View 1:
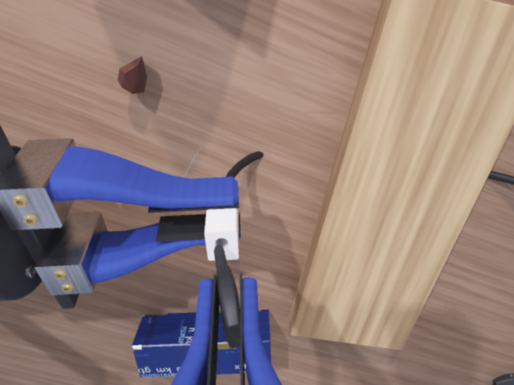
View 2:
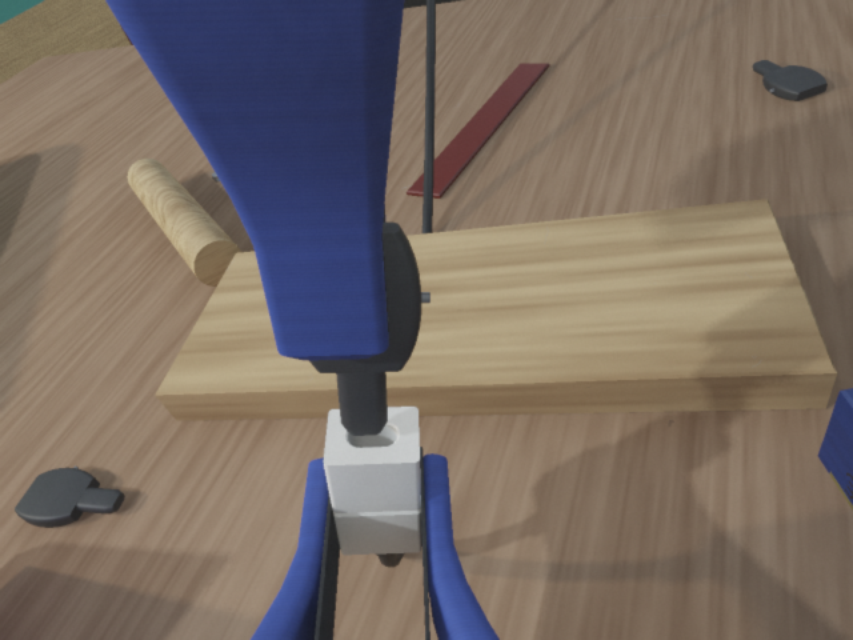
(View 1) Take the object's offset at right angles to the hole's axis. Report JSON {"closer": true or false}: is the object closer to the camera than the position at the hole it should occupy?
{"closer": true}
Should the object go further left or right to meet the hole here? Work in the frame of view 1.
right
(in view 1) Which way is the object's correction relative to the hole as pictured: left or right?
Right
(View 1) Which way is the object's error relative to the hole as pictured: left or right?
Left
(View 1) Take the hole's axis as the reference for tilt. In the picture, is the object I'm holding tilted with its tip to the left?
Yes
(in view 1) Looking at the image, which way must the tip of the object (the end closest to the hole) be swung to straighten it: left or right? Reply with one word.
right
